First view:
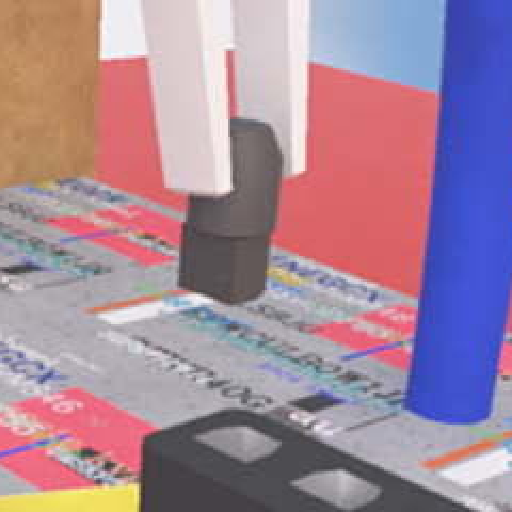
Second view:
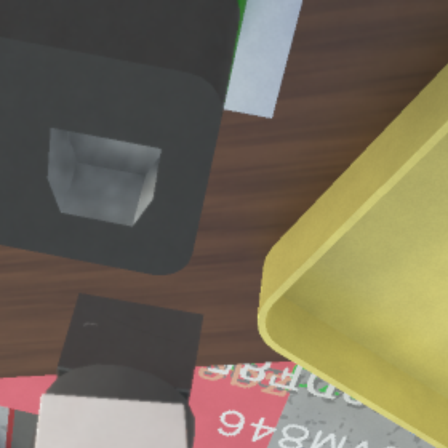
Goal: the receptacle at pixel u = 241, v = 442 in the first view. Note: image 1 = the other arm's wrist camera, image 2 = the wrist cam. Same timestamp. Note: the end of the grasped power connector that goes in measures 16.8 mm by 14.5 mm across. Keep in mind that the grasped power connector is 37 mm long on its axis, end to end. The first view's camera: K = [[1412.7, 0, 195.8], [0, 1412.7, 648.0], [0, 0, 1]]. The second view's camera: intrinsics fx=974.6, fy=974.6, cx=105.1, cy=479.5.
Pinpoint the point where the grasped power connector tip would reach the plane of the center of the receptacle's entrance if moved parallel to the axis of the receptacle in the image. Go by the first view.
(214, 424)
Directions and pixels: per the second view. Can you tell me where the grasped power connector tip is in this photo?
(136, 342)
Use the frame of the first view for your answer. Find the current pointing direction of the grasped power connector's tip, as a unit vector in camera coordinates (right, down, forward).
[-0.07, 0.85, 0.53]
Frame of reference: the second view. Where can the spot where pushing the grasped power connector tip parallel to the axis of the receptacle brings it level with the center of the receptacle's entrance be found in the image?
(167, 204)
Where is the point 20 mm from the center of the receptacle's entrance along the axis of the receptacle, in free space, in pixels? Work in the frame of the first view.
(249, 361)
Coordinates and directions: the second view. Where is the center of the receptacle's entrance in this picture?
(101, 180)
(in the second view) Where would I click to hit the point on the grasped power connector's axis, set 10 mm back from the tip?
(124, 393)
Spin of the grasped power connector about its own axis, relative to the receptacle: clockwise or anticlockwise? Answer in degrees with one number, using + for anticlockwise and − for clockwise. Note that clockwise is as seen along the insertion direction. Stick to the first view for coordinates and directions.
+2
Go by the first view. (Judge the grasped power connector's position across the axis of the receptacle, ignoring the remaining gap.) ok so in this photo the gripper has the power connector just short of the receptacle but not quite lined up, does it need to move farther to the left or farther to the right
farther to the right
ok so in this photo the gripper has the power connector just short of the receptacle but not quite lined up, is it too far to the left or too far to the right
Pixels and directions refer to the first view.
too far to the left
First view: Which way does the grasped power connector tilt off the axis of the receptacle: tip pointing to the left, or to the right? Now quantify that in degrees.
0°
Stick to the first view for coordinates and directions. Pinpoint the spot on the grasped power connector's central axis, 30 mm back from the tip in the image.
(236, 156)
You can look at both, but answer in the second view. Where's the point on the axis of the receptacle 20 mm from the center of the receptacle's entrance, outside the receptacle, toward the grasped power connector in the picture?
(76, 258)
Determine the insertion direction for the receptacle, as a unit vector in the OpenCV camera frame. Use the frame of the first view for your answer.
[-0.07, 0.85, 0.53]
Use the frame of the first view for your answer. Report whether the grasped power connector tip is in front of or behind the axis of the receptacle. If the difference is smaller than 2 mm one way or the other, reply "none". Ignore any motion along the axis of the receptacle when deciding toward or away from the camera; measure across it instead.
Behind
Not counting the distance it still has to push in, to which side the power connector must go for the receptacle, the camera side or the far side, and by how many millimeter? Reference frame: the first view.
To the camera side, 9.0 mm.
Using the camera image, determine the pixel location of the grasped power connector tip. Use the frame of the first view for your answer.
(225, 291)
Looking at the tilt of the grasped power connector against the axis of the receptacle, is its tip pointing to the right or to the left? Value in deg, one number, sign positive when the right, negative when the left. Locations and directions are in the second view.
0
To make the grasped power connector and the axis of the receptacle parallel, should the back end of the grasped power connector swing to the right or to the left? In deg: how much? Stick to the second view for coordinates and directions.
0°
